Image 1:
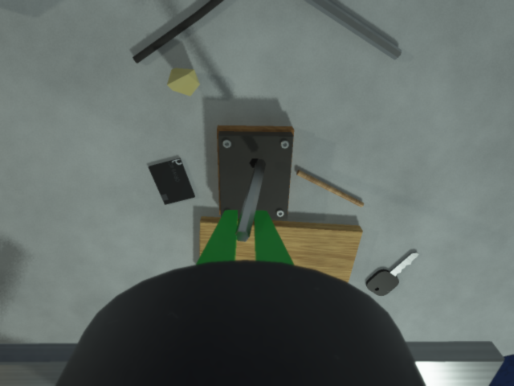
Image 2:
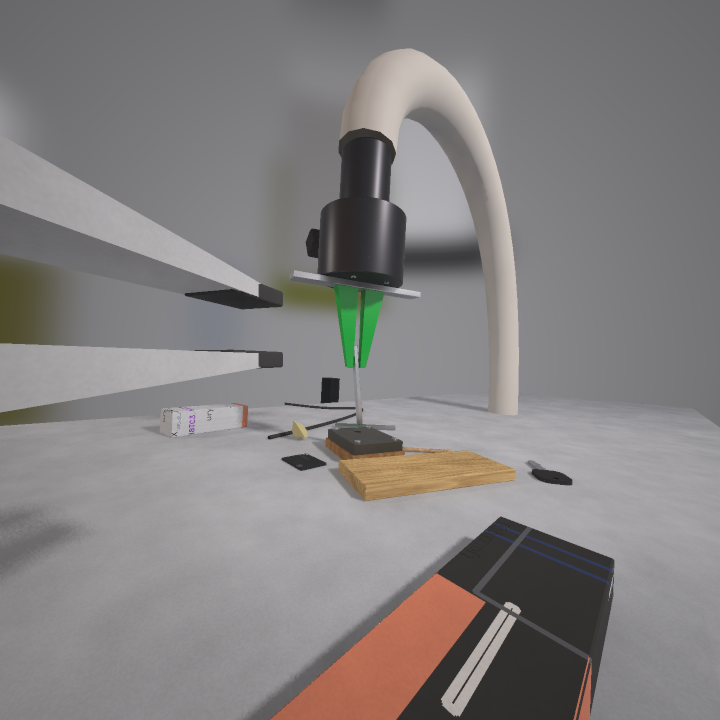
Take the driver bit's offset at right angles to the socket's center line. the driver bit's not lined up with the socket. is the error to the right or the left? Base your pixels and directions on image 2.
to the right

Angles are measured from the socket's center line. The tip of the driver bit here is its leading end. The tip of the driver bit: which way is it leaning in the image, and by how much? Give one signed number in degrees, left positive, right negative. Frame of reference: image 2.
-7°

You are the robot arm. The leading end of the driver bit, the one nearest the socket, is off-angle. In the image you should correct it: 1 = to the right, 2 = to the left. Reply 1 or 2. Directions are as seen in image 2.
2

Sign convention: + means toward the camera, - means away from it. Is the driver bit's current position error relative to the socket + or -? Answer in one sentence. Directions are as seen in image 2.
The error is -.

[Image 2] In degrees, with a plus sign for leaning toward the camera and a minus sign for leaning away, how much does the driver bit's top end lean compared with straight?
+6°

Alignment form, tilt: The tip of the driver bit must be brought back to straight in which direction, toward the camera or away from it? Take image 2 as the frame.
The tip must be brought back 6° toward the camera.

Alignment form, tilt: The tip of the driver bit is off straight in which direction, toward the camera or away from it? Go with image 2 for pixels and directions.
The tip is off straight by 6° away from the camera.
